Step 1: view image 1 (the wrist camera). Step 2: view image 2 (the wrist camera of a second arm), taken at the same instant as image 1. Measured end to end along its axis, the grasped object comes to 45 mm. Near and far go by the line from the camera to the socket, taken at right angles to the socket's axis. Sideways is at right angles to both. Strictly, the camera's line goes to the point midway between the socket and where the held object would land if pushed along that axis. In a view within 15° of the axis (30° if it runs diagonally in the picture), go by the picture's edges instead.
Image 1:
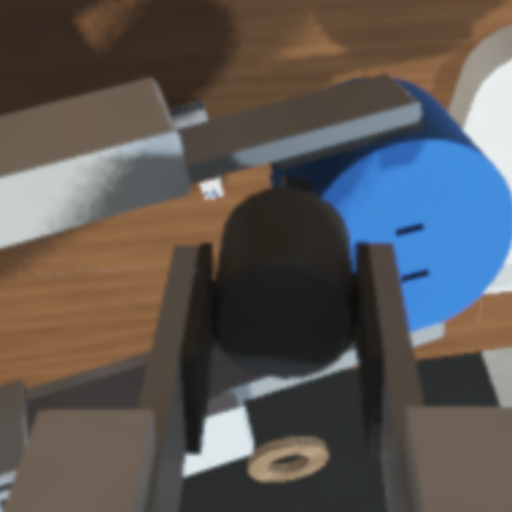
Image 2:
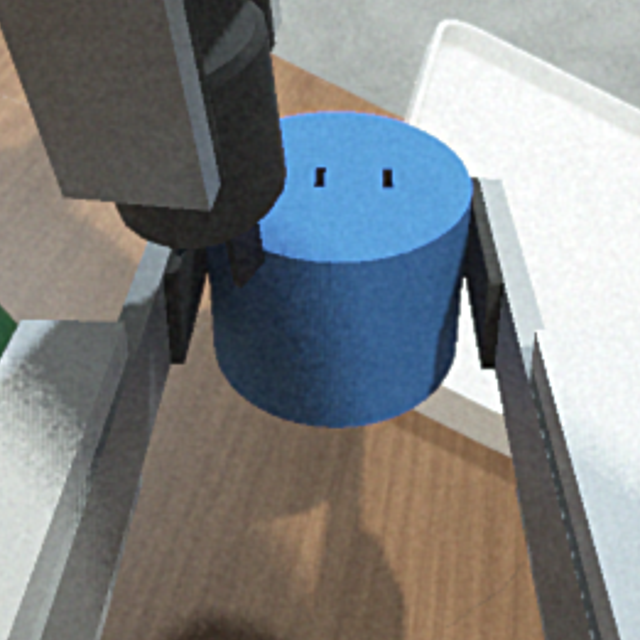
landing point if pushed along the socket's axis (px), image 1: (284, 200)
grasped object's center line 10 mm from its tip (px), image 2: (209, 216)
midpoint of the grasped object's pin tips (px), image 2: (219, 258)
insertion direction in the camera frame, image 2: [-0.01, 0.88, 0.47]
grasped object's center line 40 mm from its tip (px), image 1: (284, 308)
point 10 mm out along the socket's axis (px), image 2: (354, 131)
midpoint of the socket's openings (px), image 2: (353, 177)
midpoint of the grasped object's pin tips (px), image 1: (286, 203)

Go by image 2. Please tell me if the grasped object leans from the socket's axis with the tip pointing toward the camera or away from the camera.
away
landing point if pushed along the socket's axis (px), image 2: (219, 265)

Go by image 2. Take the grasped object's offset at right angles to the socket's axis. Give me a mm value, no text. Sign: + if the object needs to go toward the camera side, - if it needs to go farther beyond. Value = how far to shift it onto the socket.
-24.7
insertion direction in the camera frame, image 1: [-0.22, -0.44, 0.87]

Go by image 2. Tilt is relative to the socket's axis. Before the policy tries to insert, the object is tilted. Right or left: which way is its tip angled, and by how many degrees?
Right, 5 degrees

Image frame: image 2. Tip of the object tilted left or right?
Right
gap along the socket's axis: 1.4 mm

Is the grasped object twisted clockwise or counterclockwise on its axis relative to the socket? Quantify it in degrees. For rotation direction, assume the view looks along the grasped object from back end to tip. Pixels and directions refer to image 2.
clockwise, 32°
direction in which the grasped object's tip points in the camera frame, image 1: [0.00, -0.42, 0.91]

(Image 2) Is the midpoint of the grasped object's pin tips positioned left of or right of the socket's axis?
left

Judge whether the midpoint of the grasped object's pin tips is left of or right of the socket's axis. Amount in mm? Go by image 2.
left, 23.7 mm

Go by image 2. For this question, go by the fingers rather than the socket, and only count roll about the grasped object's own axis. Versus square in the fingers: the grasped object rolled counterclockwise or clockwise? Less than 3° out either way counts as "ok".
clockwise
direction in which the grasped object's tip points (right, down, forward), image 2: [0.06, 0.76, 0.64]
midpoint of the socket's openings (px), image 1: (412, 253)

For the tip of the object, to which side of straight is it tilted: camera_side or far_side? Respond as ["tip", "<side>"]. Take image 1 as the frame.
["tip", "far_side"]

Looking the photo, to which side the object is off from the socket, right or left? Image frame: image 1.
Left
